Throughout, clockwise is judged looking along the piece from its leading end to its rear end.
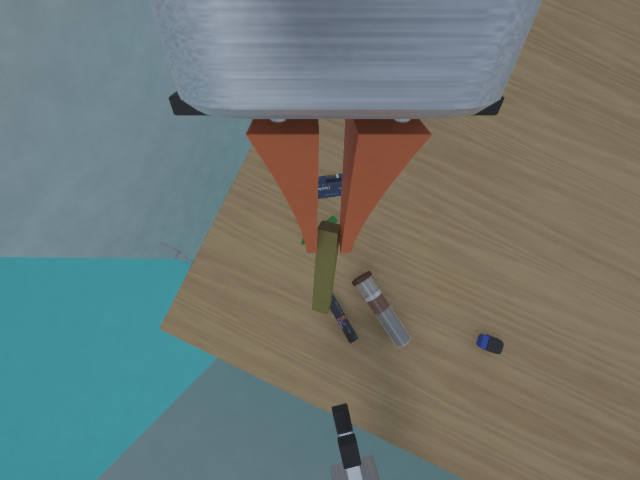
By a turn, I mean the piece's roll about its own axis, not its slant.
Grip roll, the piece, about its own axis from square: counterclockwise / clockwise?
Counterclockwise
